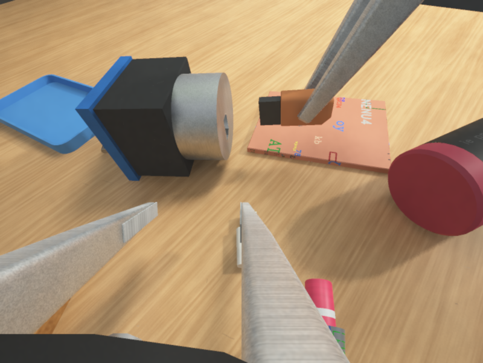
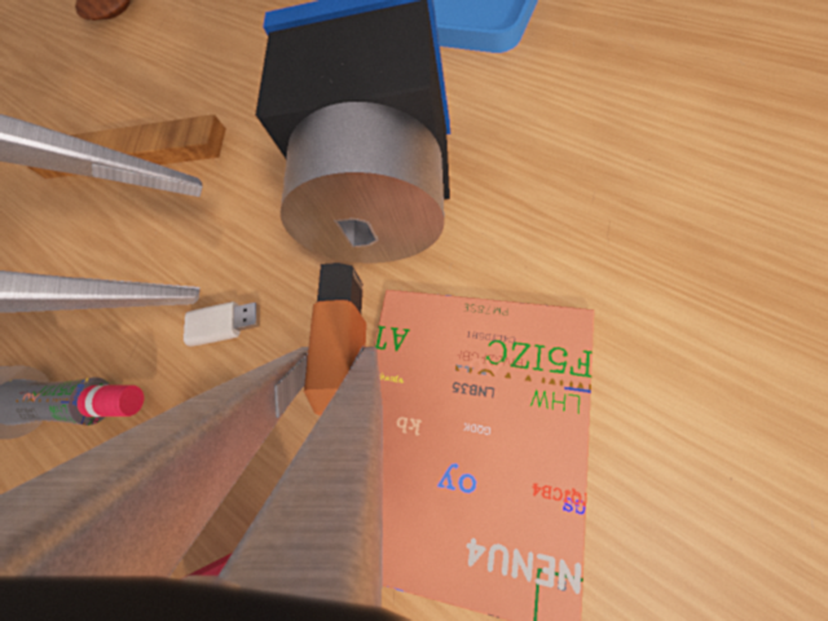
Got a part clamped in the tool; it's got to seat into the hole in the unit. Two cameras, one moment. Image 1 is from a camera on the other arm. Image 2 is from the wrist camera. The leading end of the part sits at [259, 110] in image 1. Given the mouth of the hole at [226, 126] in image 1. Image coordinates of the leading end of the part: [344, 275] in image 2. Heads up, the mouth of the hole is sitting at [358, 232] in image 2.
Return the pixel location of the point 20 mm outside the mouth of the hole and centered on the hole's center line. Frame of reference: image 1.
[251, 126]
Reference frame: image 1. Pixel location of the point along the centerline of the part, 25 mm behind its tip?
[294, 108]
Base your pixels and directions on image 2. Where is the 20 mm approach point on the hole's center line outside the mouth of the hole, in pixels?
[356, 275]
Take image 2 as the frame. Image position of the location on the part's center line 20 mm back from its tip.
[340, 325]
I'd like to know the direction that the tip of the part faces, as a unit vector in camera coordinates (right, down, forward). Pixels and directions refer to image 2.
[0.00, -0.92, 0.40]
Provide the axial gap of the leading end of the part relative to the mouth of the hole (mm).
27.3
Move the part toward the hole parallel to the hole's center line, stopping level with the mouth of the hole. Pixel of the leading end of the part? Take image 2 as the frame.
[347, 213]
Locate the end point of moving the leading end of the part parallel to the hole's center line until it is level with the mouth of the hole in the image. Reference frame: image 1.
[223, 110]
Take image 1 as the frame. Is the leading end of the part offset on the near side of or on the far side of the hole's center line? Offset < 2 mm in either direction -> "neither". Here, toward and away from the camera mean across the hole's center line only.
near side
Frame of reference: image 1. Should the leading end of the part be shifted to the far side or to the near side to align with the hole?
far side
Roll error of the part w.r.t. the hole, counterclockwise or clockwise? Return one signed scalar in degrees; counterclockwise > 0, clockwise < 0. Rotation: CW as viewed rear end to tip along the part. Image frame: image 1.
-2
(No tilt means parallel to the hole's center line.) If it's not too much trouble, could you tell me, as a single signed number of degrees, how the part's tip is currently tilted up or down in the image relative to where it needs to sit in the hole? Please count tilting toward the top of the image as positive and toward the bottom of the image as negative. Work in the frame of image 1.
-2°
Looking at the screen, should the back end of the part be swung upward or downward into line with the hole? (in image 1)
downward
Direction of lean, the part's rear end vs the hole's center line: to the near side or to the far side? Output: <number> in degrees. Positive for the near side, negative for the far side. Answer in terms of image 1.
2
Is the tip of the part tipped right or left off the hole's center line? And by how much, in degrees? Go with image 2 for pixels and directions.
1° right
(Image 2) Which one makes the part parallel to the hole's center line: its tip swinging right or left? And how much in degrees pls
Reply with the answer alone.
1° left
